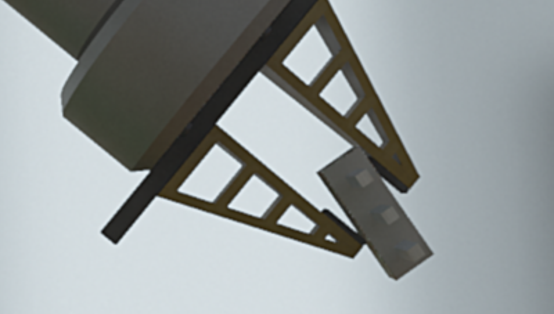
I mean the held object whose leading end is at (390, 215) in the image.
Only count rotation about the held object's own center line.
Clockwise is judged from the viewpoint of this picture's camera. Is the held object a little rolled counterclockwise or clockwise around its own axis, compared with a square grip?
clockwise
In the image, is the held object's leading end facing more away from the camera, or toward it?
toward
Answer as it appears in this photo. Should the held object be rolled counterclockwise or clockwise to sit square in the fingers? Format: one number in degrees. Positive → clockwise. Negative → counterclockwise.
-15.7
